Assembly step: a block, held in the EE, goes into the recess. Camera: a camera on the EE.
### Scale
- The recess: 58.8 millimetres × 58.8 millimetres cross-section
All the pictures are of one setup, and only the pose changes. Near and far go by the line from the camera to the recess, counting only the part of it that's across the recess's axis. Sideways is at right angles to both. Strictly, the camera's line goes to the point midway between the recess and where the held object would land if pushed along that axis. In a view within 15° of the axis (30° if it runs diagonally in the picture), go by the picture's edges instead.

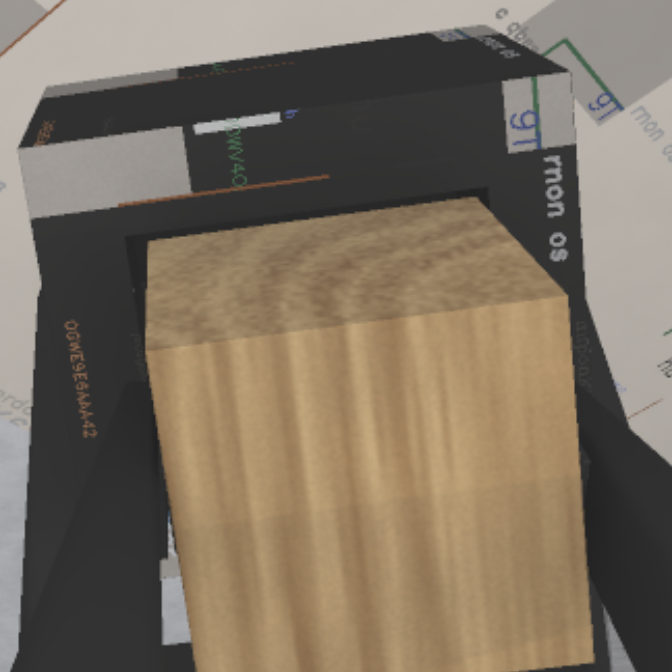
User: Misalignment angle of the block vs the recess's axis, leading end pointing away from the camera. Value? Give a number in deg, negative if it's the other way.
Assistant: 0
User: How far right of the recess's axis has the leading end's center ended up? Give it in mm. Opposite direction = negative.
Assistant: 1

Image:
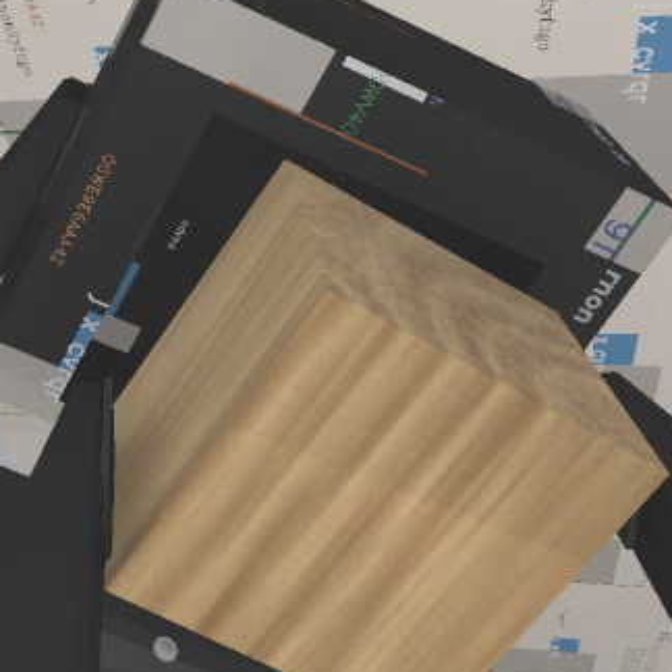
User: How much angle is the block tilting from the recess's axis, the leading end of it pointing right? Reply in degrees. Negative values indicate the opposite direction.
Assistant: -3
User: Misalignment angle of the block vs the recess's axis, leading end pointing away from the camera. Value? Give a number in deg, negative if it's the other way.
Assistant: 1
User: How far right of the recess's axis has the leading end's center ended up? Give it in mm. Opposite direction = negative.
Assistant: 5

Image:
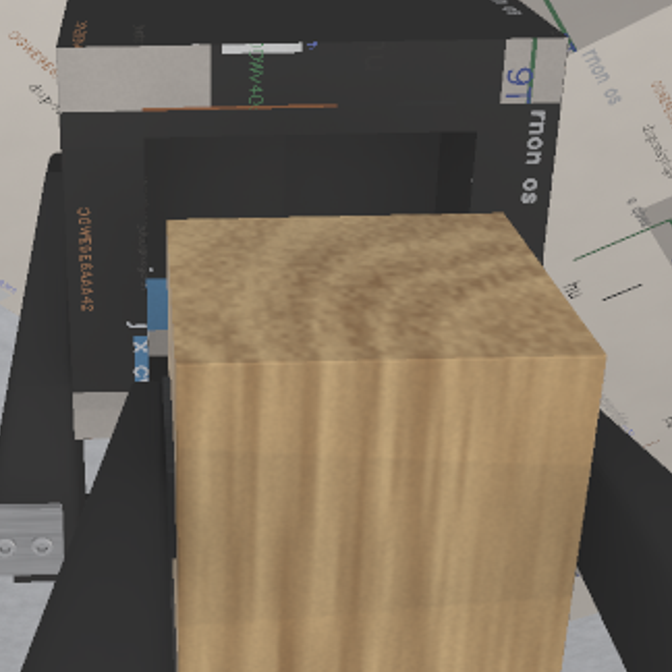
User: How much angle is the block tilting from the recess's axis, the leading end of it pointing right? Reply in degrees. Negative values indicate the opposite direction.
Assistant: 0
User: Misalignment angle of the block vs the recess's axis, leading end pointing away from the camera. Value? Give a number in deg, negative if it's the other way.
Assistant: 0
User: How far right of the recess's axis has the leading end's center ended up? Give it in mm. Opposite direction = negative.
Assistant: 0

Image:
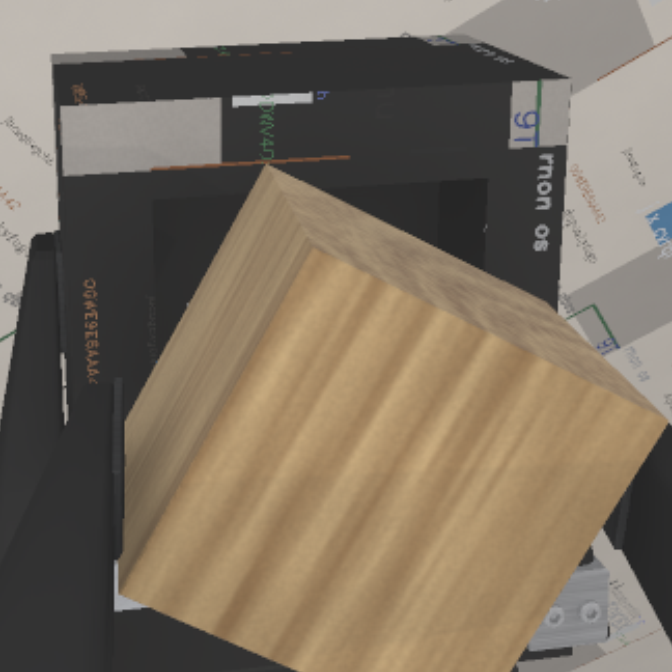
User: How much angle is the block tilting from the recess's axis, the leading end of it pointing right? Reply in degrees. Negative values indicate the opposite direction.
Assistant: 3
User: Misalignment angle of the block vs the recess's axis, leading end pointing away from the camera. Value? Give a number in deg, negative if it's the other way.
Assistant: 4
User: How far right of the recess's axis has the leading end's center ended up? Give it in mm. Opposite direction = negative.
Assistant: -1

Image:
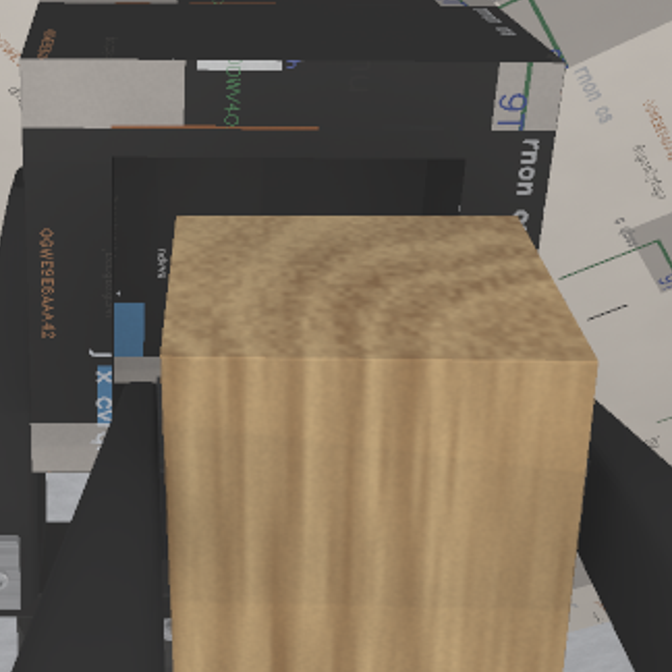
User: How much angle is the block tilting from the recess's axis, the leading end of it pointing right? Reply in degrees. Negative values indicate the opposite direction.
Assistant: 5
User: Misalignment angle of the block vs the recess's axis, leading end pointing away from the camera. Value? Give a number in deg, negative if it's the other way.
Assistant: 1
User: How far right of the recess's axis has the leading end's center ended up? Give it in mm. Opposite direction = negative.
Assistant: 8

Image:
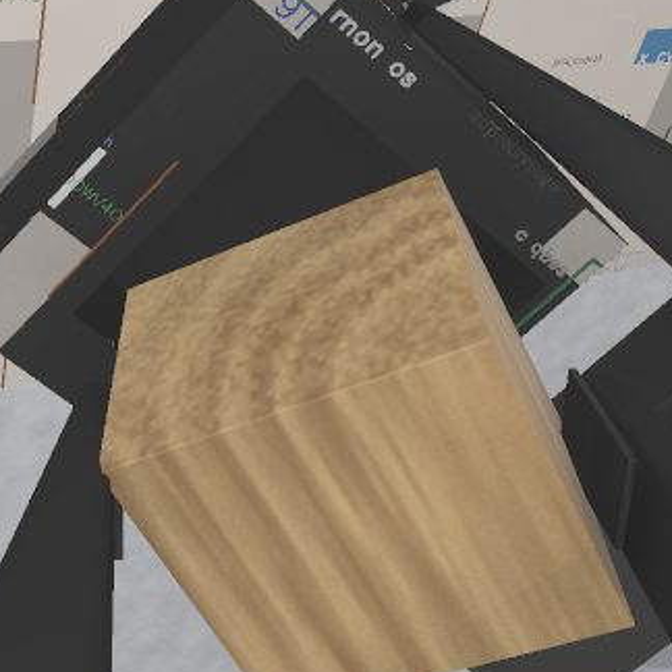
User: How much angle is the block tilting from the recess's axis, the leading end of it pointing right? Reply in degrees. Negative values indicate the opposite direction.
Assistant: 7
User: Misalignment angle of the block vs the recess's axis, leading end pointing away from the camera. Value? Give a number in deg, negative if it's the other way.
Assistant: -5
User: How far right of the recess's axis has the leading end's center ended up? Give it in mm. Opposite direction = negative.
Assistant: 3

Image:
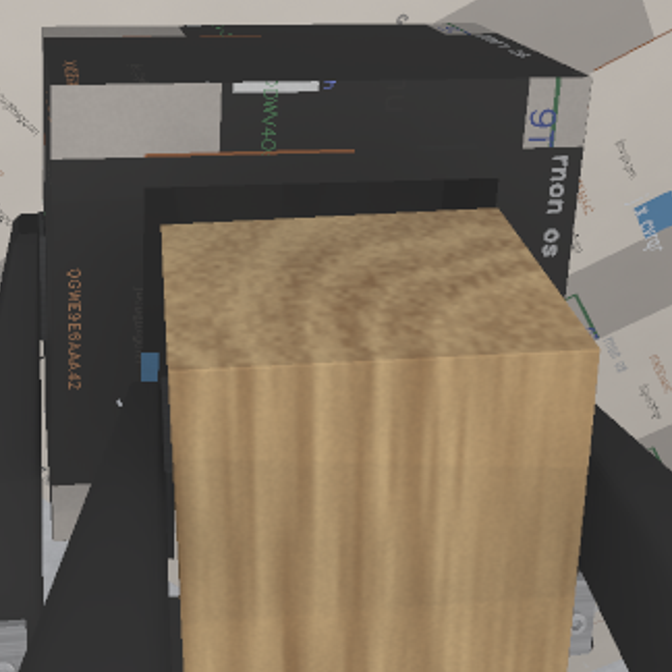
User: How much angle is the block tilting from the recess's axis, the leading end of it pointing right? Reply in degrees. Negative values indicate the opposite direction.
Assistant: 8
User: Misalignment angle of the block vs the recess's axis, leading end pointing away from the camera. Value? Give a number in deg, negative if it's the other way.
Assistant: -1
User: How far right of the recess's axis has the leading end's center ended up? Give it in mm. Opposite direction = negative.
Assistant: 1
